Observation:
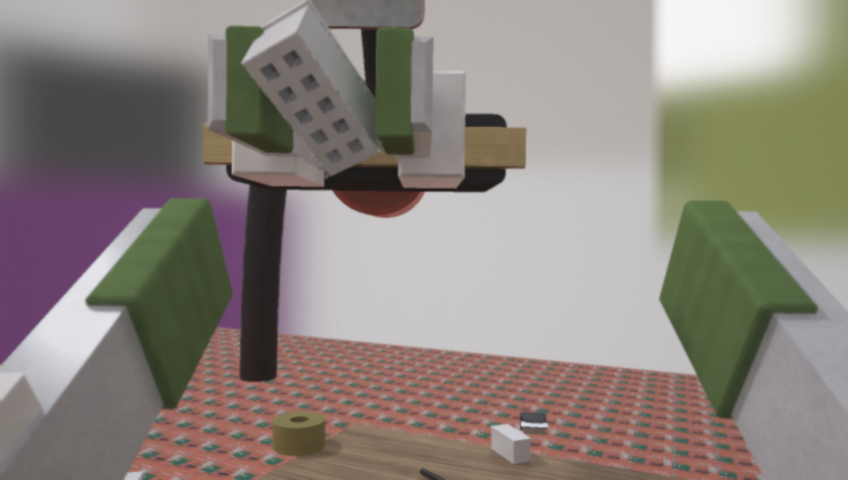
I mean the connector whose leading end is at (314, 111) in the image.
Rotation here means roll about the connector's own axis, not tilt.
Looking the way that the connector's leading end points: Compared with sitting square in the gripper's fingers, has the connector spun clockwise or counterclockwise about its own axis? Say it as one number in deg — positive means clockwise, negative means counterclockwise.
29
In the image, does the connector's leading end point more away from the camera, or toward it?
Toward
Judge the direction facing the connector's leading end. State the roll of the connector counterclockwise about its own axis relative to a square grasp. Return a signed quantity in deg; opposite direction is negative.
29
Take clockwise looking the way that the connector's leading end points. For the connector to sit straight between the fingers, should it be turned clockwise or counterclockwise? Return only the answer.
Counterclockwise
